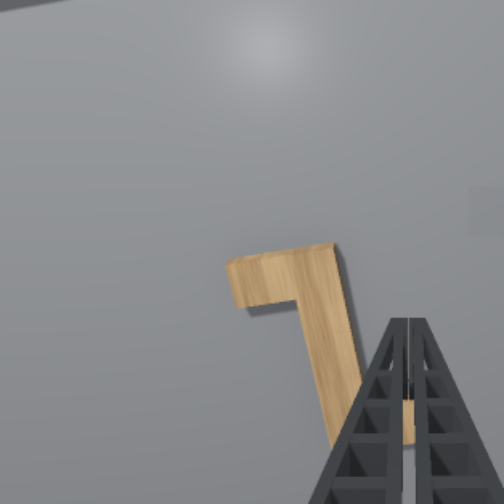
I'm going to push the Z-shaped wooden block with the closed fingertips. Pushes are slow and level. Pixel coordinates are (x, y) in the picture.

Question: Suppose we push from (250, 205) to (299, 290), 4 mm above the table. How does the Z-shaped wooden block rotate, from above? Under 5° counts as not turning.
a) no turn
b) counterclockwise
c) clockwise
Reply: a
